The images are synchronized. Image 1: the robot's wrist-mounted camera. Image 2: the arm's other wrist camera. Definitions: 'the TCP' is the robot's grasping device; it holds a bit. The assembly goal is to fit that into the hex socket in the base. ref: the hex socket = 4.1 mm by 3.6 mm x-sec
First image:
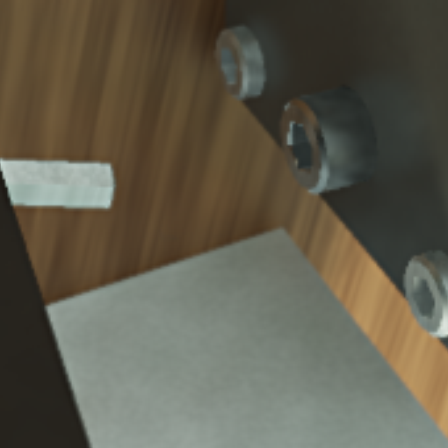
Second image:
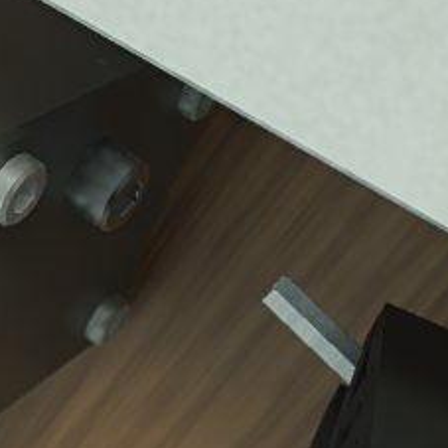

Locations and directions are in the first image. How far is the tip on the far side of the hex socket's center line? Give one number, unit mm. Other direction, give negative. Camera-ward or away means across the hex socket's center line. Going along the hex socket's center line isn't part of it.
1.1

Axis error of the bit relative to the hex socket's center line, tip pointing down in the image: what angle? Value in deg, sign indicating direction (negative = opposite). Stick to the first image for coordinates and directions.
15

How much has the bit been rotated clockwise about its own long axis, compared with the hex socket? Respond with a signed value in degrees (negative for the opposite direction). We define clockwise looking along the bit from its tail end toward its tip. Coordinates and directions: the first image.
0

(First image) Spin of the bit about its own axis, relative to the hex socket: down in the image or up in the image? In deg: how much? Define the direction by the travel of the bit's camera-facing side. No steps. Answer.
0 degrees

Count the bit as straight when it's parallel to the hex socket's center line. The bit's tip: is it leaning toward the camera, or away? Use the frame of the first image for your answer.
away

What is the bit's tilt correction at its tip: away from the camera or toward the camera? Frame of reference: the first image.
The tip needs 6° toward the camera.
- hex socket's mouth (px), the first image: (300, 147)
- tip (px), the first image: (106, 185)
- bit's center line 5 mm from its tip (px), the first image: (45, 182)
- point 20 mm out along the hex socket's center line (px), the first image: (57, 210)
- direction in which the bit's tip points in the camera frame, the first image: [0.95, 0.02, 0.32]
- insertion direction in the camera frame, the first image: [0.95, -0.25, 0.21]
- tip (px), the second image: (272, 285)
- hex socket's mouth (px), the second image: (128, 199)
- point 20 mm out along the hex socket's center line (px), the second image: (306, 318)
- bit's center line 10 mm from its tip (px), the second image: (349, 359)
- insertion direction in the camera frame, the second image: [-0.83, -0.55, 0.00]
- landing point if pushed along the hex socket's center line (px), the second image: (136, 194)
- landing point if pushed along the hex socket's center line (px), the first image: (292, 137)
